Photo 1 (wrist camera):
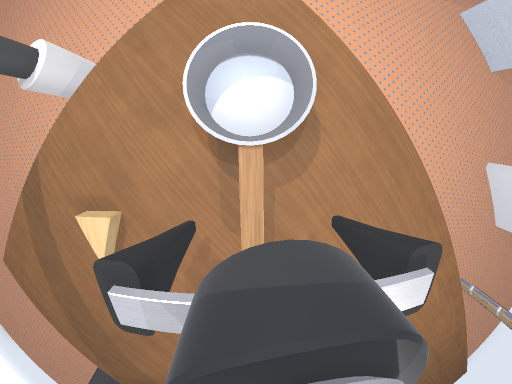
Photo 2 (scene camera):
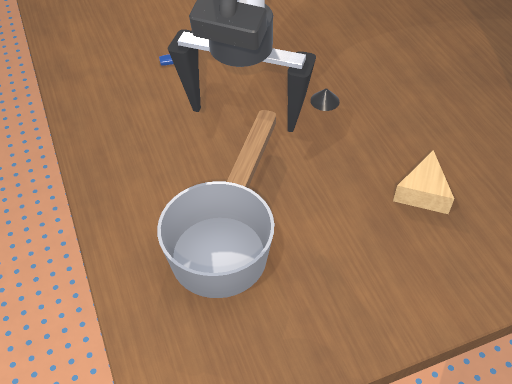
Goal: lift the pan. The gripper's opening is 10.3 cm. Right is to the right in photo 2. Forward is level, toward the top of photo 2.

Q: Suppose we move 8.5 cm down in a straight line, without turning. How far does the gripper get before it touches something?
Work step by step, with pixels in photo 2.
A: Path of the gripper's tip: (243, 119) to (244, 170)
Height above the table: 9.8 cm to 1.2 cm
Nothing is in the way.
Answer: All the way
